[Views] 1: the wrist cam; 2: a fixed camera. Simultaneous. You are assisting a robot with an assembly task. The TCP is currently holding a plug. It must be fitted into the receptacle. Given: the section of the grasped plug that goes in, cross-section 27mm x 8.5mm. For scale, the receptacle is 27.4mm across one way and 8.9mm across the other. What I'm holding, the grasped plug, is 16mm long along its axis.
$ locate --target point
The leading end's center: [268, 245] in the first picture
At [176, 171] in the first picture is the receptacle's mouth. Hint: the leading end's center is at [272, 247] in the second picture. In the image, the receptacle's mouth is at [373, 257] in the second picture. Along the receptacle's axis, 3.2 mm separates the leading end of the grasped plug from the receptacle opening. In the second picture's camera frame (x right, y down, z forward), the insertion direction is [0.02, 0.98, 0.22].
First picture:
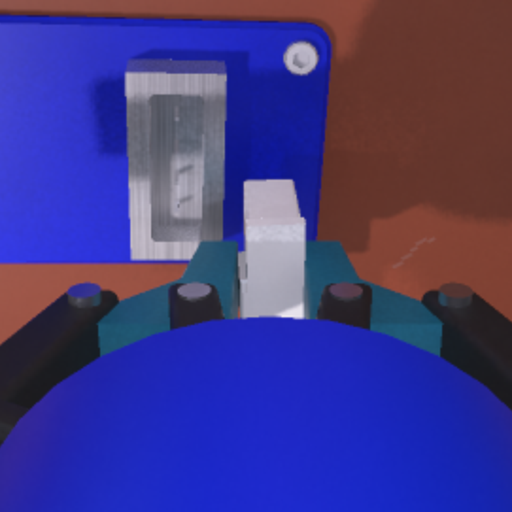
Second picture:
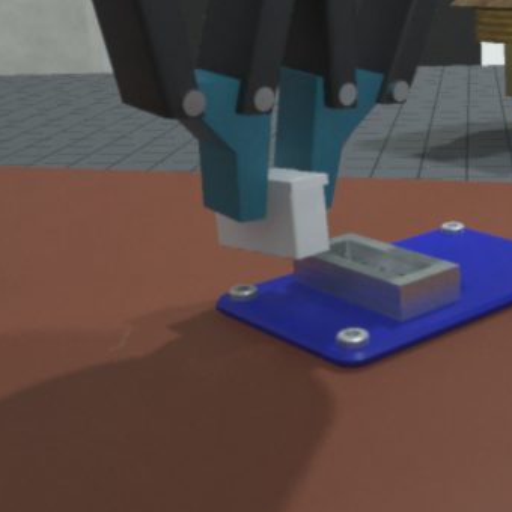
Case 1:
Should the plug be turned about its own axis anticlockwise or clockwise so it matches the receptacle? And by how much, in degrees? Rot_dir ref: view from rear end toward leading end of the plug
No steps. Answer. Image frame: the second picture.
3° clockwise
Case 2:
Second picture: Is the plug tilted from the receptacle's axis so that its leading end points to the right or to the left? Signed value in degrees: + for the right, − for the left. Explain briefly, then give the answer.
Leading end at [272, 247]
10 mm back along its center line: [267, 200]
If it were straight, that would be at [269, 200]
The difference has a component of 2.2 px to the left
At about 4.97 px/mm, that's 2.2 / 4.97 = 0.4 mm
Its rear end leans asin(0.4 / 10) = 2° that way, so its leading end points to the right
Final answer: 2
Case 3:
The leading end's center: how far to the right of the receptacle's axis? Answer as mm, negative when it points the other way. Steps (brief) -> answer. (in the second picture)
Leading end at [272, 247], receptacle at [373, 257]
Gap along the axis ≈ 3.2 mm
Pushed straight in, it lands at [273, 262]
Its miss has a component of 99.5 px to the left
Scale that way ≈ 4.85 px/mm
Offset = 99.5 / 4.85 = 20.5 mm
Final answer: -20.5
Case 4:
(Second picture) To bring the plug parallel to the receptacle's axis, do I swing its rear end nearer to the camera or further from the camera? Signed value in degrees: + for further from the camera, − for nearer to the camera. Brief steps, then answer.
If it were straight, the plug would be seen about 73° from end-on
It's seen about 77° from end-on
Its rear end leans 77 - 73 = 4° further from the camera, so its leading end points nearer to the camera
Final answer: -4
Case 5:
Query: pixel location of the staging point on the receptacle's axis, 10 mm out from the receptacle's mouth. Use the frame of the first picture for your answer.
[175, 197]
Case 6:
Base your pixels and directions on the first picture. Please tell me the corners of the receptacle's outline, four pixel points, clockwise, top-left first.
[148, 94], [203, 95], [201, 241], [151, 241]
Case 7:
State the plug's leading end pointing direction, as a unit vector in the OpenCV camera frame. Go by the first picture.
[-0.08, -0.52, 0.85]
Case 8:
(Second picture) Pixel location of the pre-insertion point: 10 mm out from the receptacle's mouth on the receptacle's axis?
[371, 210]
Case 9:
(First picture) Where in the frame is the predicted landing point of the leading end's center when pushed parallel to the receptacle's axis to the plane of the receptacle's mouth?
[267, 237]
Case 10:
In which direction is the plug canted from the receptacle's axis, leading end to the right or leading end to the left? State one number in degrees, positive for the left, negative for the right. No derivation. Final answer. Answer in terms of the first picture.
-1
